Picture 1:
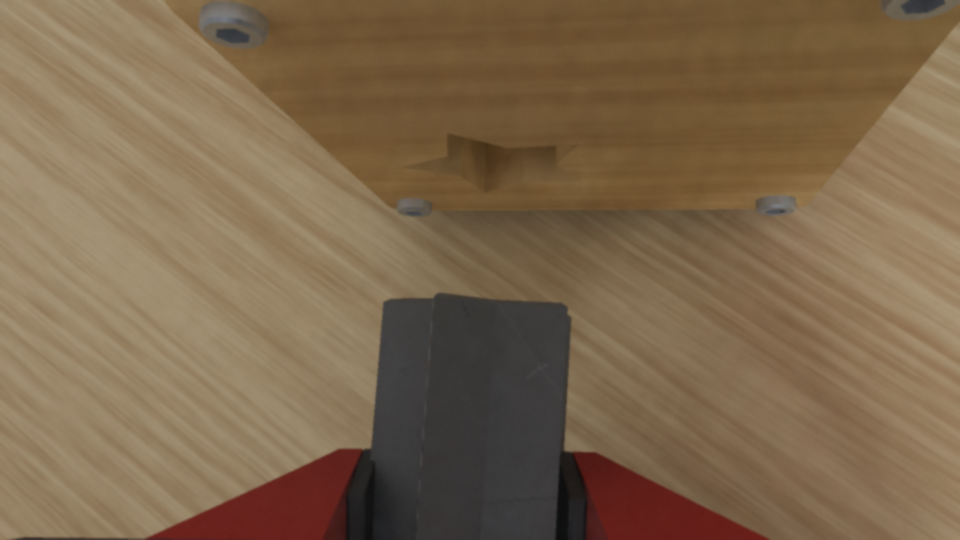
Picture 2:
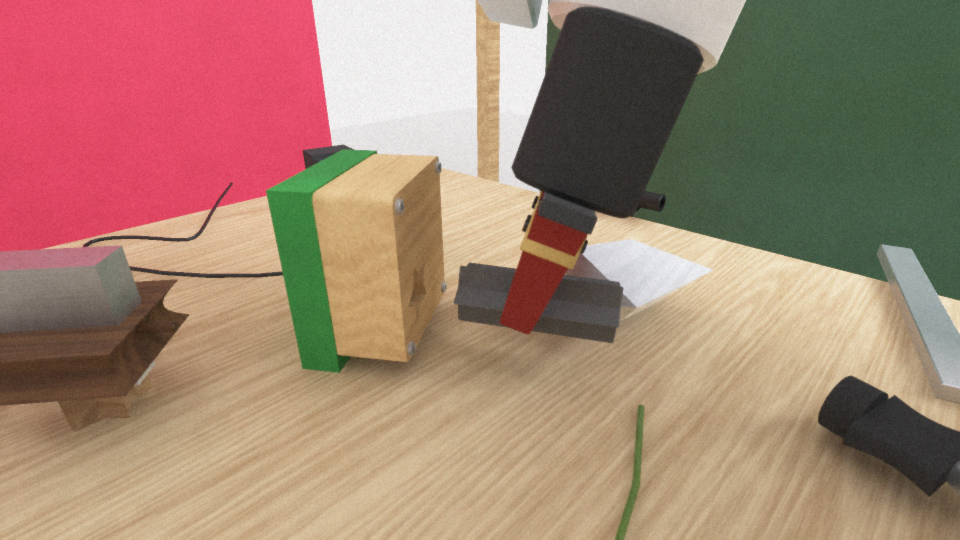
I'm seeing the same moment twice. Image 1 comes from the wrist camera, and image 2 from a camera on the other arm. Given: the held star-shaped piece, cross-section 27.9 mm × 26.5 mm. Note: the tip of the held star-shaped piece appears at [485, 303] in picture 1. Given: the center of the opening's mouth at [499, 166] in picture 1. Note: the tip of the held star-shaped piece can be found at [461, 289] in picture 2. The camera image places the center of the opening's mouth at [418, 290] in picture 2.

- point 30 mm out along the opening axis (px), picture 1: [491, 369]
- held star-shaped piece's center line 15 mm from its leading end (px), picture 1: [477, 411]
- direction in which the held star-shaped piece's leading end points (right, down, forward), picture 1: [0.07, -0.99, 0.12]
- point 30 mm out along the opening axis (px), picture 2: [480, 295]
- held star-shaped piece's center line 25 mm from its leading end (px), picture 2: [514, 296]
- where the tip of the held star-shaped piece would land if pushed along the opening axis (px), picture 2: [417, 285]
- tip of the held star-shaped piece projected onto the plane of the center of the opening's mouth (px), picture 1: [490, 159]

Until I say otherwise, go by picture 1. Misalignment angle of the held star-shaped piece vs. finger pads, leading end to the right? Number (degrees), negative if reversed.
+3

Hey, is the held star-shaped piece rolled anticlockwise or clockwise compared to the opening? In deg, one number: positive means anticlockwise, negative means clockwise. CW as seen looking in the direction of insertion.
-2

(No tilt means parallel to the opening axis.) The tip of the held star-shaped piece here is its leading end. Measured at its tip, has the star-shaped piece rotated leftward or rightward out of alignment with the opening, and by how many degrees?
Rightward, 2°

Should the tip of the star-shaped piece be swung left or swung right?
It should be swung left.

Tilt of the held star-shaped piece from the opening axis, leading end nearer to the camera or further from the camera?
nearer

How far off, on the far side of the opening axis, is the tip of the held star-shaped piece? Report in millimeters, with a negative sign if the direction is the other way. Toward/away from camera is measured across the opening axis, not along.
-2.8

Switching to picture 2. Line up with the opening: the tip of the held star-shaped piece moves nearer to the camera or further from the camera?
further

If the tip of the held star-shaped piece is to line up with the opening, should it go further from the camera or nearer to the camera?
further

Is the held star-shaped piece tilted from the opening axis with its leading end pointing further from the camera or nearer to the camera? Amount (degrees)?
1° further
